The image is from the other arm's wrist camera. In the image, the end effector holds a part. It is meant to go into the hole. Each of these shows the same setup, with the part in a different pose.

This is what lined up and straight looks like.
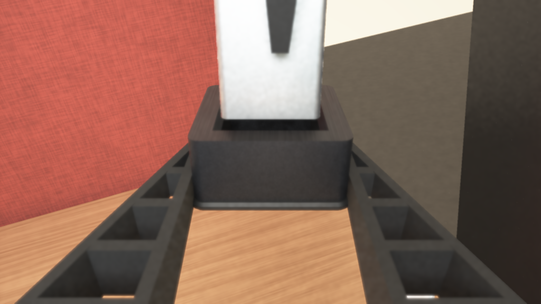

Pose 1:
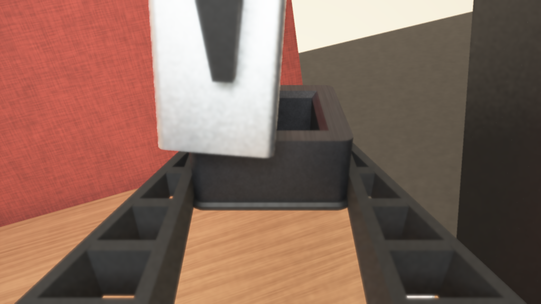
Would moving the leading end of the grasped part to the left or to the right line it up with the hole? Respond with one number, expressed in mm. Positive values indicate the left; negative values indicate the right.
-14.6
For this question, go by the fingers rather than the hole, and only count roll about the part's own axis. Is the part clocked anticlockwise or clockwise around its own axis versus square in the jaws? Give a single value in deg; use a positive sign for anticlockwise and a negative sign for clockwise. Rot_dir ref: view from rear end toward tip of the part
0
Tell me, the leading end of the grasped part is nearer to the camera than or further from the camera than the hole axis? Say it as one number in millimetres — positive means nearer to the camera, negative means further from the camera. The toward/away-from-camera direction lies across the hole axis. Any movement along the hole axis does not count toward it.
19.9

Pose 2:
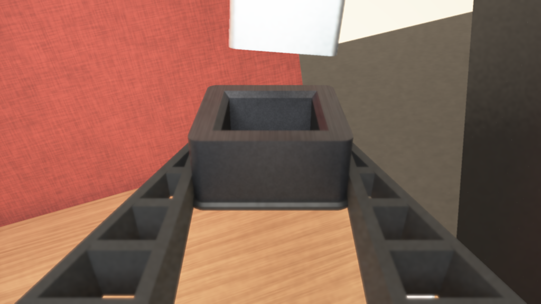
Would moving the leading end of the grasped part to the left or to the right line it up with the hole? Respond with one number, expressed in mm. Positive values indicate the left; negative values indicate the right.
3.5
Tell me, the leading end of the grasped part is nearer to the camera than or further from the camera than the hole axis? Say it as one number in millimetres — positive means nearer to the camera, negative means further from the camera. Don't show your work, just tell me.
1.5

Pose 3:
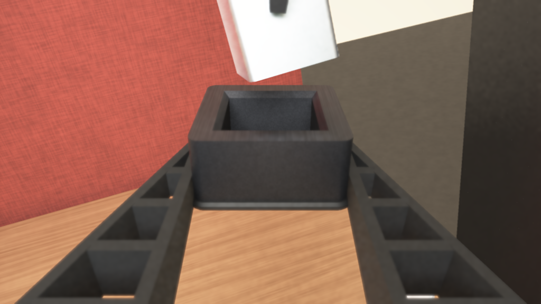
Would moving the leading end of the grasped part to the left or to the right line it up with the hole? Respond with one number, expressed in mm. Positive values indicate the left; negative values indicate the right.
4.5
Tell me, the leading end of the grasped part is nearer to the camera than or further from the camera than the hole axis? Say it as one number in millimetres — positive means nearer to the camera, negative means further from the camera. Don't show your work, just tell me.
-10.1

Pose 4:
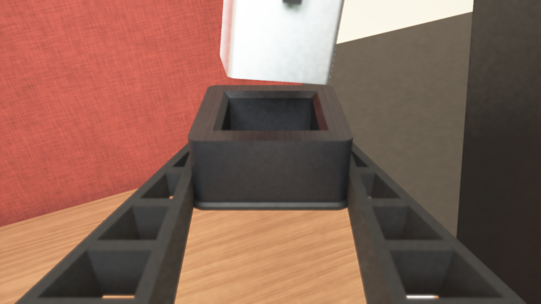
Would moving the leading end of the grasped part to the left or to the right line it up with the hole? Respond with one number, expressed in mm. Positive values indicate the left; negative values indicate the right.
0.1
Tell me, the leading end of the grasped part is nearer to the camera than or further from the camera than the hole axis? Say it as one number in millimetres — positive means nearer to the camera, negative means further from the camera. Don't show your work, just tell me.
2.3

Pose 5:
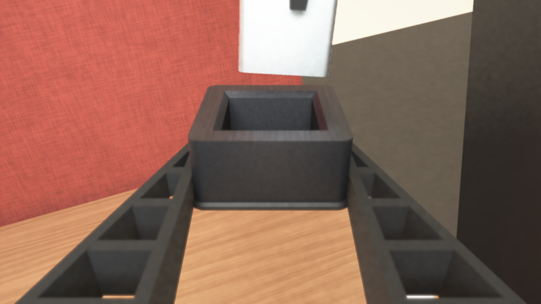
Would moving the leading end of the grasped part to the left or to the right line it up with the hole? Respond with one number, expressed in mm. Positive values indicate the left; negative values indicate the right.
4.0
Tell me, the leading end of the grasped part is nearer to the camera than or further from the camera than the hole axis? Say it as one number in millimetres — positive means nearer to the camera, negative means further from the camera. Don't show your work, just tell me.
-17.3

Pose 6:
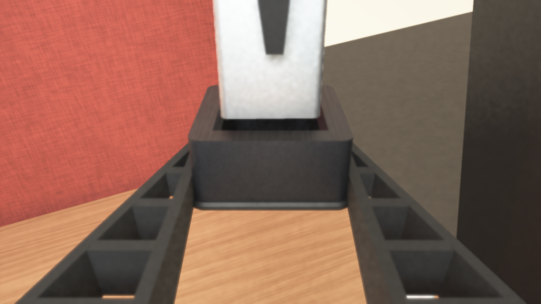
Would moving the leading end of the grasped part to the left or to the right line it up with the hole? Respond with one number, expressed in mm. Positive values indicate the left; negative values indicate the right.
-0.2
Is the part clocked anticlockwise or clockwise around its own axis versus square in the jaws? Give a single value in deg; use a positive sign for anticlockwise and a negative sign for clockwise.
5
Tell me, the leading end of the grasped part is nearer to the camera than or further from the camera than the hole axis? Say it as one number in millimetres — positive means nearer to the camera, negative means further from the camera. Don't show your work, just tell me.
0.1

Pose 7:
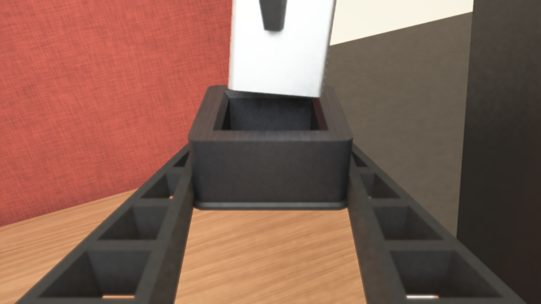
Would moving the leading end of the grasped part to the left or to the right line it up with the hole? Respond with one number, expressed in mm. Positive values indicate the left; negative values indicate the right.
1.2
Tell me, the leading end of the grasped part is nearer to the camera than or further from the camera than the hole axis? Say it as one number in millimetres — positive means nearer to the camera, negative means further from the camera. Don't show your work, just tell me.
-8.0
